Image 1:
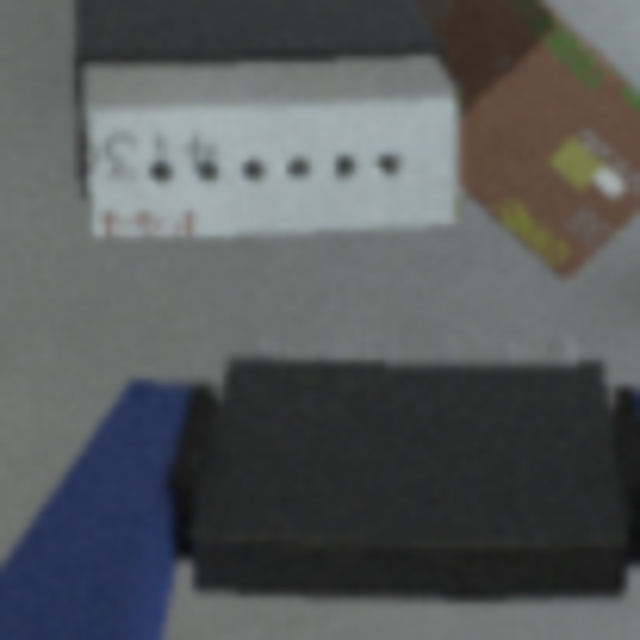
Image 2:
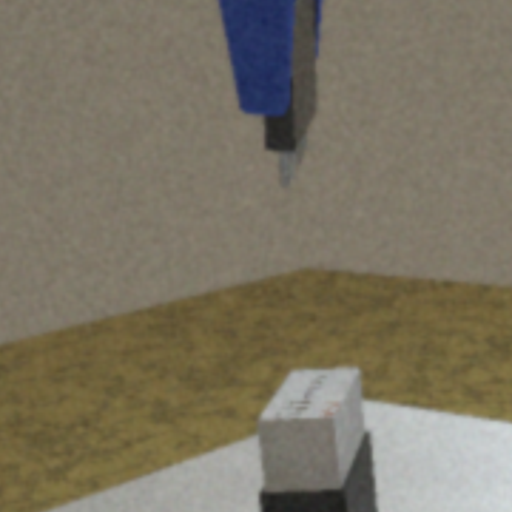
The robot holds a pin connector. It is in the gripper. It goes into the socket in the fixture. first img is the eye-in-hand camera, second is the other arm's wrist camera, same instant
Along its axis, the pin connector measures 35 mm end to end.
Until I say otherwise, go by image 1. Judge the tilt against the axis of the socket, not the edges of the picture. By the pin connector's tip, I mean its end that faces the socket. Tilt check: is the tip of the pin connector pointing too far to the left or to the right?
right
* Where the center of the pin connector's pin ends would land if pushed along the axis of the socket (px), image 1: (346, 167)
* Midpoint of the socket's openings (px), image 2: (310, 392)
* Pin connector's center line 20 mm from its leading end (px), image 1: (413, 467)
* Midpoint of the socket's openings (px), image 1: (274, 170)
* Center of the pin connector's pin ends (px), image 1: (417, 344)
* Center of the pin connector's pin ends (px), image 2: (294, 167)
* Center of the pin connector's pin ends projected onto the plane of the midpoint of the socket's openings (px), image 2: (316, 383)
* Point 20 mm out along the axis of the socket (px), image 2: (301, 301)

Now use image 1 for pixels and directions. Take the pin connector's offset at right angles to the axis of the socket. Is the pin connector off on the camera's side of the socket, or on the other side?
the other side

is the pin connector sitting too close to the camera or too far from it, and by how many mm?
too far from the camera, 2.2 mm
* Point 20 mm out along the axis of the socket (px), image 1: (293, 237)

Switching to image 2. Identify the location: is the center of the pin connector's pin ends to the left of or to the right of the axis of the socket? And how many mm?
1.5 mm right

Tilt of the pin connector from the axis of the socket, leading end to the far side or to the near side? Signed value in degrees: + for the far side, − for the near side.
+11.3

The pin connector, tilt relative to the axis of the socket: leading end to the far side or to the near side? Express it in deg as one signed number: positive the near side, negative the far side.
-11.3
